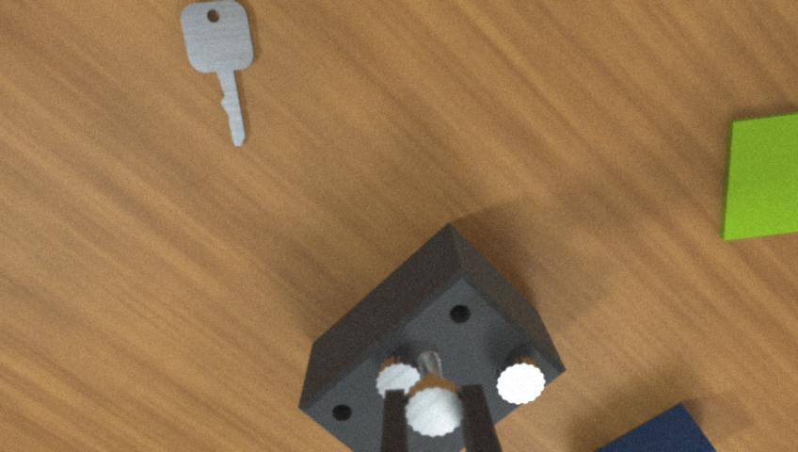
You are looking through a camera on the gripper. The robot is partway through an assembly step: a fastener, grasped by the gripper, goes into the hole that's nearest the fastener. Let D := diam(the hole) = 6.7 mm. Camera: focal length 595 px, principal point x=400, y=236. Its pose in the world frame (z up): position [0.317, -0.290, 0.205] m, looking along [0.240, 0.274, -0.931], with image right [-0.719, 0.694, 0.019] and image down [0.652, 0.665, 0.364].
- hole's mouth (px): x=460, y=314
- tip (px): x=428, y=359
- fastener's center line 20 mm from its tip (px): x=434, y=405
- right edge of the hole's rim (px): x=470, y=312
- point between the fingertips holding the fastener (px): x=433, y=408
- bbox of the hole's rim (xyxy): [449, 304, 470, 323]
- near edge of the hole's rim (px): x=458, y=304
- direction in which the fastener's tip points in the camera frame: [-0.02, -0.36, 0.93]
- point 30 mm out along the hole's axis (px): x=472, y=369

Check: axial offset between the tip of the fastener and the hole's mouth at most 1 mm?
no
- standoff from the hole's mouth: 22 mm
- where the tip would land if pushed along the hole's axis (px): x=424, y=319

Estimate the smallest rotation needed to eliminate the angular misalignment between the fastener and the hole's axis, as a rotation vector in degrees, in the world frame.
[0, 0, 0]

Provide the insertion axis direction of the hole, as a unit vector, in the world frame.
[0.00, 0.00, -1.00]
